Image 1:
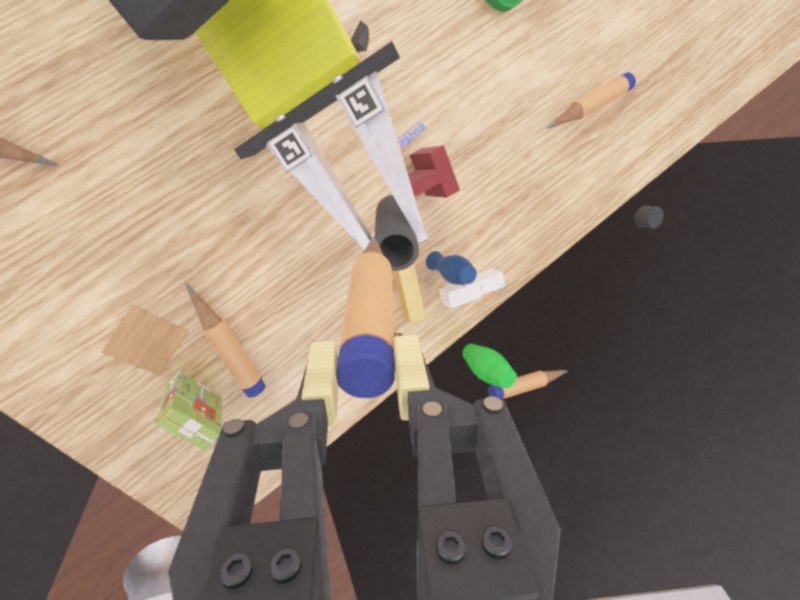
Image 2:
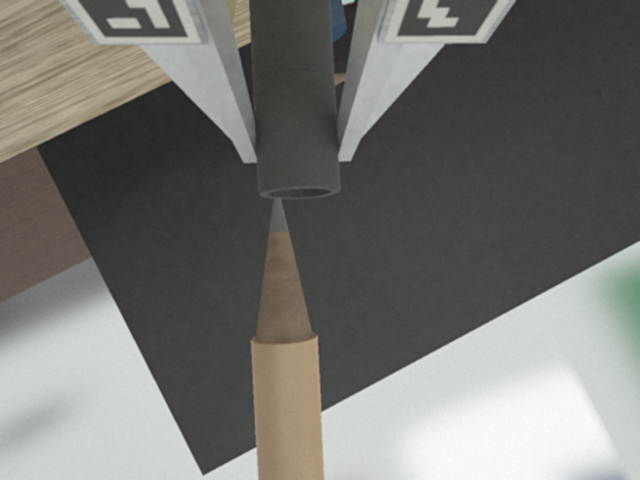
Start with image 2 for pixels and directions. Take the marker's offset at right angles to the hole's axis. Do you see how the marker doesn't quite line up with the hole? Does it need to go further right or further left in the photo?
It needs to go further right.
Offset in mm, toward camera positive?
13.3 mm
